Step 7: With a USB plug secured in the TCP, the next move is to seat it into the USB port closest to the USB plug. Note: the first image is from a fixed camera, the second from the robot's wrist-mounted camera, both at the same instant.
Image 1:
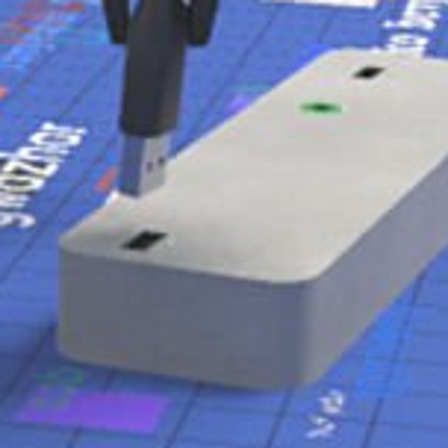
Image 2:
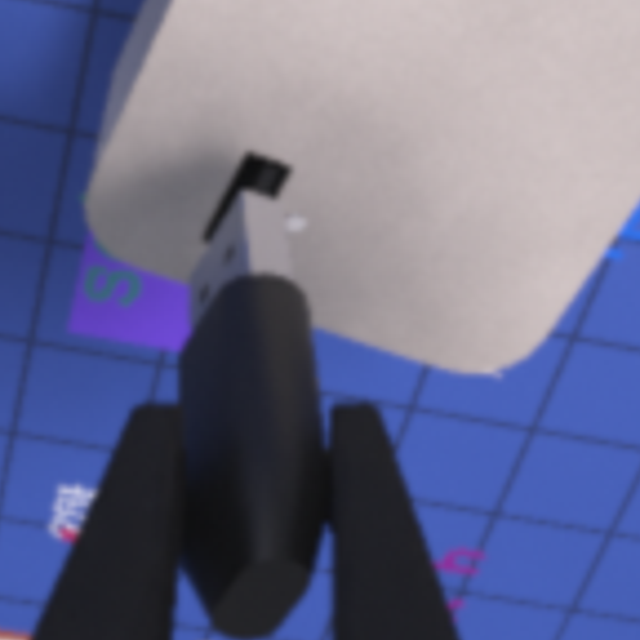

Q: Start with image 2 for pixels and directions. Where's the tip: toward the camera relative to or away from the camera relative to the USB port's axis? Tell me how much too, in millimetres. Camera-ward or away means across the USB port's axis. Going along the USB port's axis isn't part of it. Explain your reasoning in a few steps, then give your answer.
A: Image 2: tip at [235, 240], USB port at [246, 204]
Image 1: tip at [141, 189], USB port at [144, 240]
Let g be the gap along the axis, d the offset away from image 2's camera, and s the offset to the right in image 2
s ≈ -0.8 mm
In image 2 it looks 3.5 mm out along the axis: 0.62 g + 0.78 d = 3.5
In image 1 it looks 9.6 mm out along the axis: 0.95 g - 0.3 d - 0.01 s = 9.6
Solving: g = 9.2 mm, d = -2.8 mm
Final answer: Toward, 2.8 mm
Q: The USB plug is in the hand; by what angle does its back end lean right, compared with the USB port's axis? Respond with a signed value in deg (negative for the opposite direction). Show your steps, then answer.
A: Tip at [235, 240]
30 mm back along its center line: [253, 499]
If it were straight, that would be at [218, 496]
The difference has a component of 35.6 px right
At about 13.05 px/mm, that's 35.6 / 13.05 = 2.7 mm
Its back end leans asin(2.7 / 30) = 5° that way, so its tip points left
Final answer: 5
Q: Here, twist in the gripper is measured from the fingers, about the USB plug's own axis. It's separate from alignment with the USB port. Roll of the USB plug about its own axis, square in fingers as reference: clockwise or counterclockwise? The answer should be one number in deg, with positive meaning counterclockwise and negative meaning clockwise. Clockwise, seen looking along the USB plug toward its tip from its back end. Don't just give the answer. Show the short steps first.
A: Across its tip, its midline runs from [214, 233] to [256, 247]
Square in the fingers, that would run from [212, 242] to [259, 239]
So it's rolled about 28° clockwise
Final answer: -28
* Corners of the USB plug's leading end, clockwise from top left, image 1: [116, 194], [144, 180], [165, 185], [138, 199]
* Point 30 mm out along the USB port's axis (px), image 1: [146, 86]
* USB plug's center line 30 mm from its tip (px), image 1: [158, 35]
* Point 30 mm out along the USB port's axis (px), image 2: [232, 431]
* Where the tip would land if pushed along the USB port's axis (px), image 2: [239, 181]
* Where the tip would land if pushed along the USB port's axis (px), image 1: [140, 236]
